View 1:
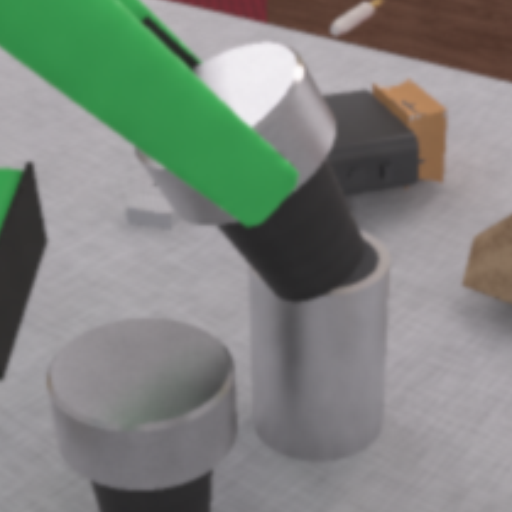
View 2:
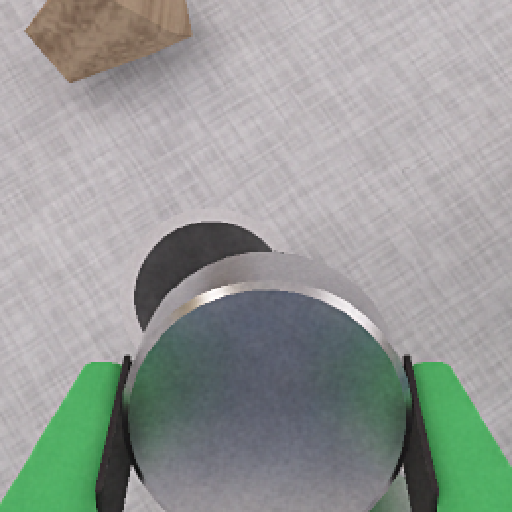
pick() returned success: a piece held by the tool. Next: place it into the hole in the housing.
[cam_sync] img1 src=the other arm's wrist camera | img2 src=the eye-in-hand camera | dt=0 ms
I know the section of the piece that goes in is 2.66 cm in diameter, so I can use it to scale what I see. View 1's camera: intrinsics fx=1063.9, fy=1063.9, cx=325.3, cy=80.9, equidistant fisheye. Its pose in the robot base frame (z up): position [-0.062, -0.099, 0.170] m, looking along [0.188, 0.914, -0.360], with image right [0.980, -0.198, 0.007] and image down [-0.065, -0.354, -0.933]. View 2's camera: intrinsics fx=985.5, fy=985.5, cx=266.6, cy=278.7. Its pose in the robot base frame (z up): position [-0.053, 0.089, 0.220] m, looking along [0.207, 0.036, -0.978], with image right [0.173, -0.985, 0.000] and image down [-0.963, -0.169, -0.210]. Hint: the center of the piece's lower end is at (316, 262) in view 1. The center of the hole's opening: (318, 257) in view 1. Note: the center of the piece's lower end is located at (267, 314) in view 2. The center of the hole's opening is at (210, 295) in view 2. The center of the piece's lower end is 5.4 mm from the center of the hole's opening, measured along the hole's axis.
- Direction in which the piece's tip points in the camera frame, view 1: [0.42, 0.77, 0.47]
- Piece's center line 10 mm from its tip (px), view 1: (295, 230)
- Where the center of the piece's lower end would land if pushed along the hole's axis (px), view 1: (316, 283)
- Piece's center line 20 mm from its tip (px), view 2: (267, 354)
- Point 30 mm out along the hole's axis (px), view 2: (199, 255)
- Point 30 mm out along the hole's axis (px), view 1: (319, 137)
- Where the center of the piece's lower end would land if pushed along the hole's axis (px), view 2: (267, 320)

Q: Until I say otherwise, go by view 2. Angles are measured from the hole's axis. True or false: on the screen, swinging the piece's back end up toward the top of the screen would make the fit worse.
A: False

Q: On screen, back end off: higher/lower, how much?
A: Lower, 27.5°

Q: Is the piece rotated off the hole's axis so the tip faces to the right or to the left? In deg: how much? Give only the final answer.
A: 0.2° right

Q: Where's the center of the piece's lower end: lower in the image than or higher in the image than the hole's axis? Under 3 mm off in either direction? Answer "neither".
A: Lower

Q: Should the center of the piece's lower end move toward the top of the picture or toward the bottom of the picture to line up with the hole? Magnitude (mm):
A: 5 mm up
